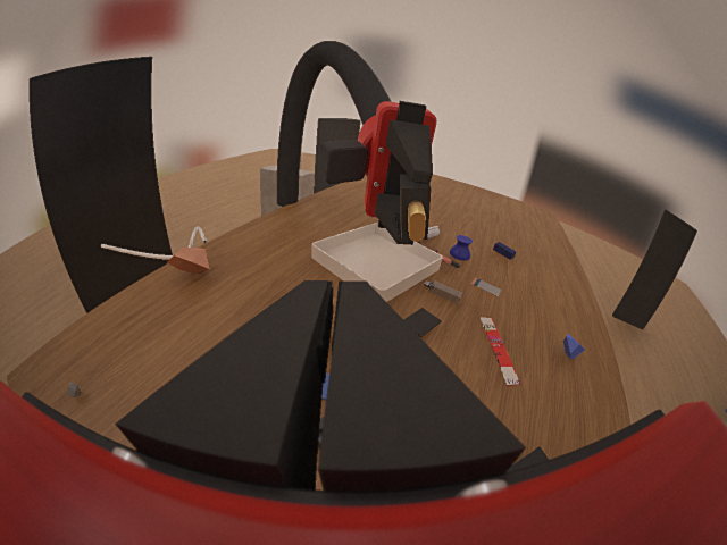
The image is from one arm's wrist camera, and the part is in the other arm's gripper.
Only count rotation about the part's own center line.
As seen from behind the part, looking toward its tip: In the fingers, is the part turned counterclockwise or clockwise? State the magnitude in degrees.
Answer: Clockwise, 11°
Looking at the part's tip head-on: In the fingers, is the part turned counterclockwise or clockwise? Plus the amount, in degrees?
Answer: Counterclockwise, 11°
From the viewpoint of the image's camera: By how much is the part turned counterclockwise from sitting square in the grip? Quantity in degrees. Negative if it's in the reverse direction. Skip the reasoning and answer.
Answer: 11
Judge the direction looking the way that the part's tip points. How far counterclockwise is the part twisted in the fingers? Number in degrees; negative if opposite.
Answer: -11
